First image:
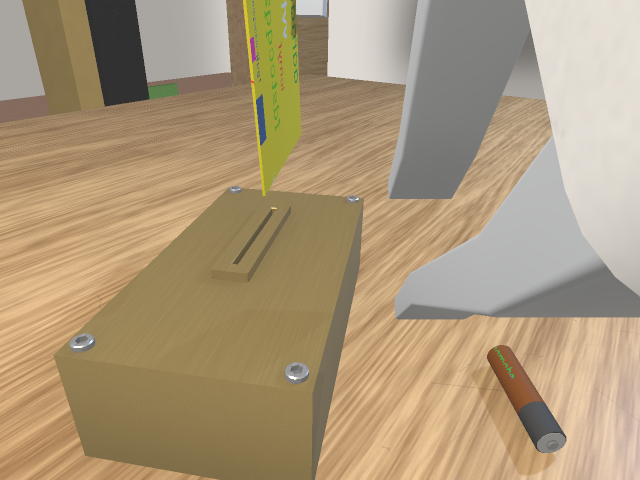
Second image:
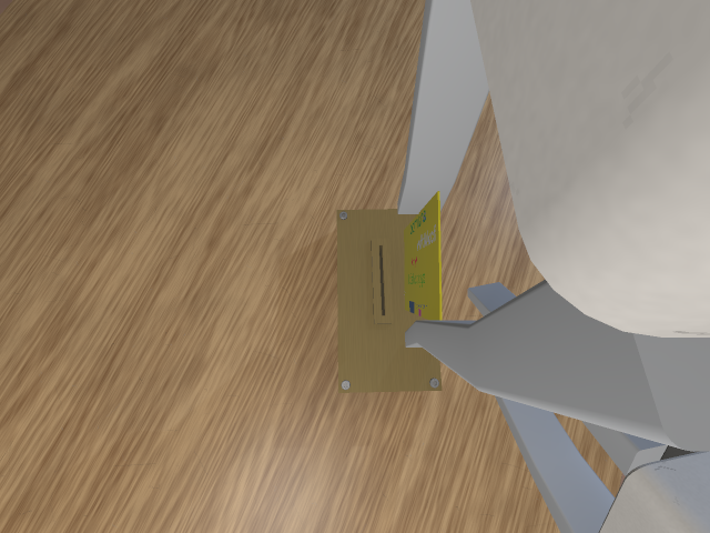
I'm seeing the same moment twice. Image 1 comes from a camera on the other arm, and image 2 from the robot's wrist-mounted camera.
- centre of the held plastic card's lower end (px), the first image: (284, 161)
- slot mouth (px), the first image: (256, 232)
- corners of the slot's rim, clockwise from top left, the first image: (271, 208), (275, 208), (237, 263), (232, 262)
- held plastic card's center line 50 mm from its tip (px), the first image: (275, 23)
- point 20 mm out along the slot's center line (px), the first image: (254, 188)
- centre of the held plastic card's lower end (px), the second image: (404, 269)
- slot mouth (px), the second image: (382, 279)
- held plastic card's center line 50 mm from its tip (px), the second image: (420, 263)
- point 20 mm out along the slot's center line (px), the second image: (384, 274)
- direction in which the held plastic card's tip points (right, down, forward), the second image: [0.00, 0.07, 1.00]
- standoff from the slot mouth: 31.9 mm
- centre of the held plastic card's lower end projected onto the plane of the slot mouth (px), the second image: (398, 278)
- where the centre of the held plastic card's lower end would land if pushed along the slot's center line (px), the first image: (285, 234)

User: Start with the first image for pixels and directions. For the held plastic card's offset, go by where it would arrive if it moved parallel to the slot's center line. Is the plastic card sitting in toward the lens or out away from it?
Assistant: in

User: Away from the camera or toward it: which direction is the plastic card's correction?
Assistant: Away from the camera.

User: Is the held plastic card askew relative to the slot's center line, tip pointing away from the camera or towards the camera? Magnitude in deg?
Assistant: away, 9°

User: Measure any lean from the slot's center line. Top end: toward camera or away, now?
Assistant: toward

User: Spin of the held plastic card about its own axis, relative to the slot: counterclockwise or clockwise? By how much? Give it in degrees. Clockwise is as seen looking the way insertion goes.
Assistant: clockwise, 1°

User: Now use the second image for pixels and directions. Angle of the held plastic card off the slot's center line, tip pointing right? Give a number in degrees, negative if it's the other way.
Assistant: 0

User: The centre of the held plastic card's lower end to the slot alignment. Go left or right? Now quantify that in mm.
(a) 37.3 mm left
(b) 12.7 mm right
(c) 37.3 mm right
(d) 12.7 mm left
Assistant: d

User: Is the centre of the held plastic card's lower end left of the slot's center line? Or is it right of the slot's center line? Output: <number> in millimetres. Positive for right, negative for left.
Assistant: 12.7

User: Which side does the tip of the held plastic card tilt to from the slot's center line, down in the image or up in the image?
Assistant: up
